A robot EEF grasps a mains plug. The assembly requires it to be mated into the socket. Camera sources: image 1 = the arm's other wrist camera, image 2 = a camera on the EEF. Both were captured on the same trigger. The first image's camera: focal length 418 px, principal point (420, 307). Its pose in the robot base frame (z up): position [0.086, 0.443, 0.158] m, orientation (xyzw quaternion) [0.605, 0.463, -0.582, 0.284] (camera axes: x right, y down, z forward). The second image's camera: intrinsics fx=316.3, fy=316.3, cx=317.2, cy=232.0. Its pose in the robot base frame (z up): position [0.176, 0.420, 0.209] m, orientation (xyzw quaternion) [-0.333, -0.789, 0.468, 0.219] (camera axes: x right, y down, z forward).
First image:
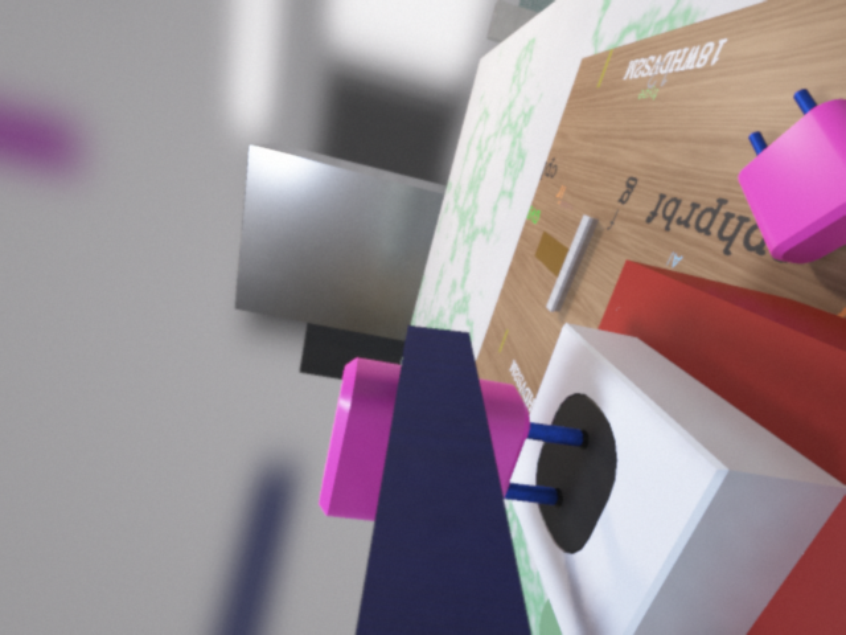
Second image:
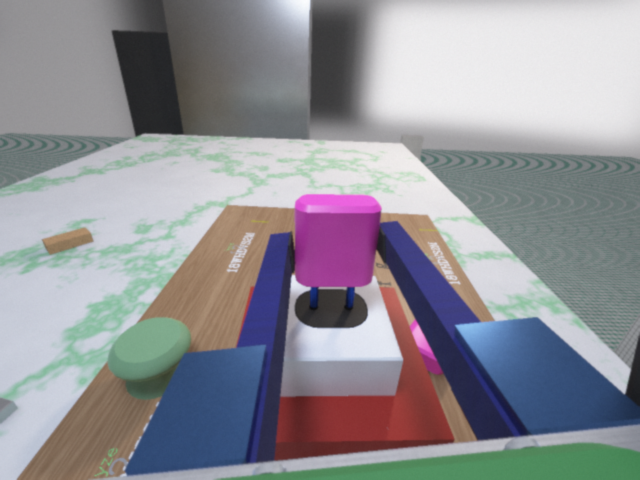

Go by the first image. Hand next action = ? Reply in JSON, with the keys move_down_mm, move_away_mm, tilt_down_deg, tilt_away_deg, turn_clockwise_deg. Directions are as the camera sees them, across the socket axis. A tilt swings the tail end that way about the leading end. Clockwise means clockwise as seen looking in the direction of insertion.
{"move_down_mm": 0.2, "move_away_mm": 0.1, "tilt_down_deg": 0, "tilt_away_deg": 0, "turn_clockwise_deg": 0}
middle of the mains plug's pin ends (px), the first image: (566, 468)
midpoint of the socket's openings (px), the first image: (570, 469)
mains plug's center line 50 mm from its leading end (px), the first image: (377, 441)
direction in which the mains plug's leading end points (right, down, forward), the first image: [0.97, 0.19, 0.16]
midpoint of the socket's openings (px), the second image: (331, 307)
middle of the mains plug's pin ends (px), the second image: (331, 305)
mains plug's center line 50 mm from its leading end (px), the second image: (336, 221)
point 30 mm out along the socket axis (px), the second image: (334, 260)
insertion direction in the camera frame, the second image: [-0.03, 0.88, 0.47]
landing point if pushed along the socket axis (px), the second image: (331, 307)
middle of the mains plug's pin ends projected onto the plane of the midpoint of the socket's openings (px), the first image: (570, 468)
